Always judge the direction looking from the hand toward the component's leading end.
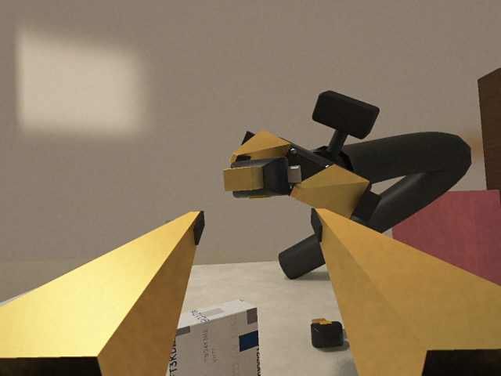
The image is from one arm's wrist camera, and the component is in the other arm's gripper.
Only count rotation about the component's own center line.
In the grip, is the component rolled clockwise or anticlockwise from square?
clockwise

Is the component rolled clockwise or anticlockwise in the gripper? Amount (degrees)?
clockwise, 31 degrees
